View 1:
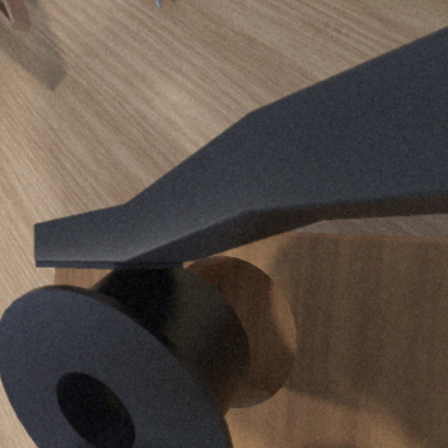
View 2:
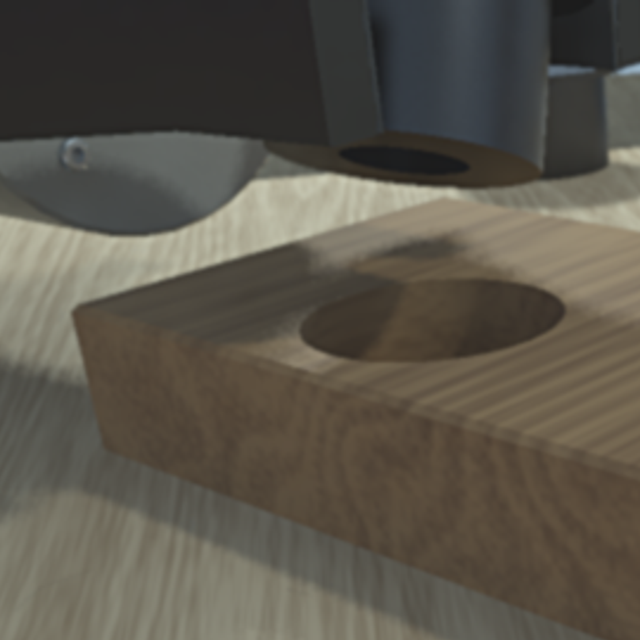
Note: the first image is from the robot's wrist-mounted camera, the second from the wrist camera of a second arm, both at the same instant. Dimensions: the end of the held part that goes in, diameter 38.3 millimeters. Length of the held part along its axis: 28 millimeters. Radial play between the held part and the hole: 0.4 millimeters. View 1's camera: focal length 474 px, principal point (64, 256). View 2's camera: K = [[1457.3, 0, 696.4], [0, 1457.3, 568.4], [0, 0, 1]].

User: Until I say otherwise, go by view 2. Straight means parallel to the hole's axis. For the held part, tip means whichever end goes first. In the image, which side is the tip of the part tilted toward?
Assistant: Left
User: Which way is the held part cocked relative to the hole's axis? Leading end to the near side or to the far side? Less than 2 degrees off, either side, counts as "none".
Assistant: Near side
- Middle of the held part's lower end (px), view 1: (165, 335)
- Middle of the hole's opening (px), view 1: (220, 330)
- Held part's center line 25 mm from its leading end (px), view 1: (103, 402)
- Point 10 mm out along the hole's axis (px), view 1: (197, 334)
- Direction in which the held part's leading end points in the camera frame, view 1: [0.62, -0.40, 0.68]
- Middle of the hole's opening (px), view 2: (433, 317)
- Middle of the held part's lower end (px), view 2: (405, 161)
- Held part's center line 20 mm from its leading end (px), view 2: (413, 15)
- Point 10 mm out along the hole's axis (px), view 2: (425, 250)
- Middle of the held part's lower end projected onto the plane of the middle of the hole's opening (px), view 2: (424, 319)
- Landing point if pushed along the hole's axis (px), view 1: (223, 326)
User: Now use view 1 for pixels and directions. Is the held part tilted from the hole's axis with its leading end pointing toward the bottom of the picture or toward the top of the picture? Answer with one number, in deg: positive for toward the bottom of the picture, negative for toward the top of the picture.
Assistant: -25
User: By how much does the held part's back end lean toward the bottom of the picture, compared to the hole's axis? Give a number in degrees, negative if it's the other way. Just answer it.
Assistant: 25
